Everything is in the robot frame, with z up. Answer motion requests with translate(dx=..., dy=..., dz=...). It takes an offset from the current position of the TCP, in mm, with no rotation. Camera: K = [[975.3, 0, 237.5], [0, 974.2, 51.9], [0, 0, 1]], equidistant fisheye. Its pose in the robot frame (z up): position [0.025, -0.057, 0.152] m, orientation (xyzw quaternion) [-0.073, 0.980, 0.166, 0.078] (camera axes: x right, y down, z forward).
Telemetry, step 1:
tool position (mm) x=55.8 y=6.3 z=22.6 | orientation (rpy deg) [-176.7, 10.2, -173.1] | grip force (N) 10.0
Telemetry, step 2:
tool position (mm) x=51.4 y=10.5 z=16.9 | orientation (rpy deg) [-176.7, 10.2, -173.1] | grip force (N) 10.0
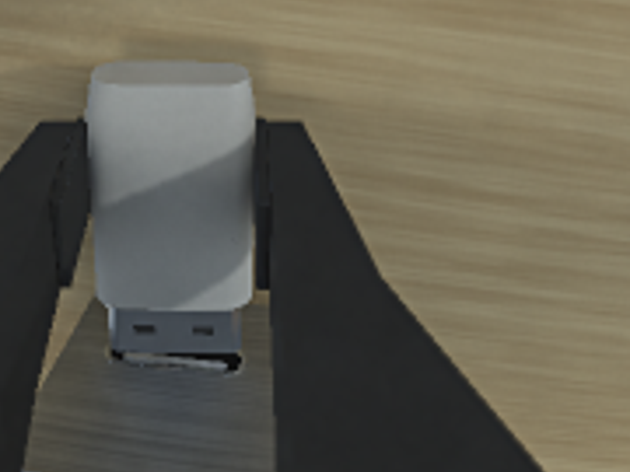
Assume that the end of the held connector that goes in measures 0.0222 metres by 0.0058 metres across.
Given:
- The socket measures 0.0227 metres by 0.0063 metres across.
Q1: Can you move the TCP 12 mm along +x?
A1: translate(dx=12.0, dy=0.0, dz=0.0)

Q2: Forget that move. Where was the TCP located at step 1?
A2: x=55.8 y=6.3 z=22.6

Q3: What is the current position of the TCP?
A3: x=51.4 y=10.5 z=16.9
